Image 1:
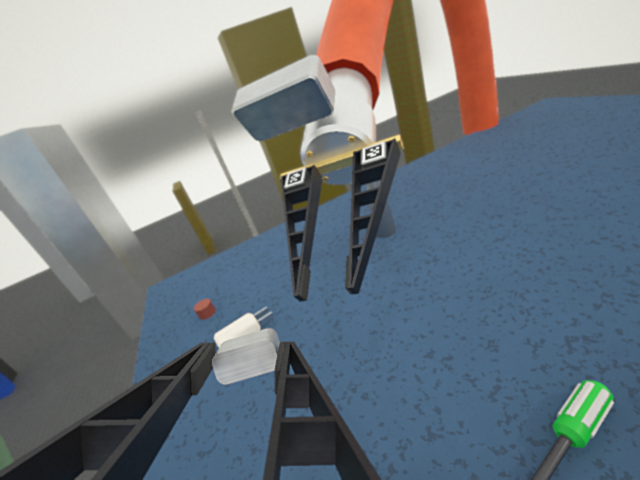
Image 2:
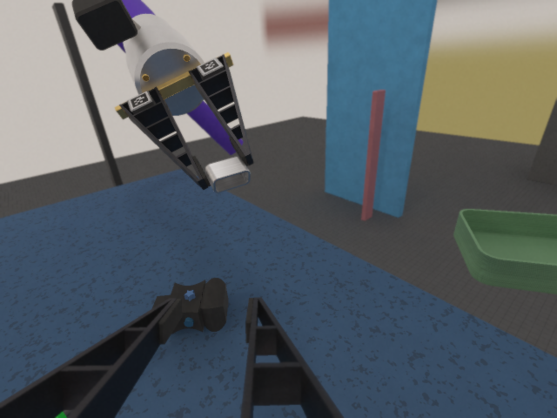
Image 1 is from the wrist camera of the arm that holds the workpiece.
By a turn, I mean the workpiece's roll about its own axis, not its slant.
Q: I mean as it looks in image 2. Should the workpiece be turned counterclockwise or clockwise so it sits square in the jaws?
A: counterclockwise

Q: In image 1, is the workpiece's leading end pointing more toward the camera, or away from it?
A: away

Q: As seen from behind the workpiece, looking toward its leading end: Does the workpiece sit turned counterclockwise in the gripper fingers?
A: yes

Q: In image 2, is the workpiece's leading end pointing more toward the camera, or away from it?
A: toward

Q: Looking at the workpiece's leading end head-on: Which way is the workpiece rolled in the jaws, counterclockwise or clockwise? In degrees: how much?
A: clockwise, 16 degrees
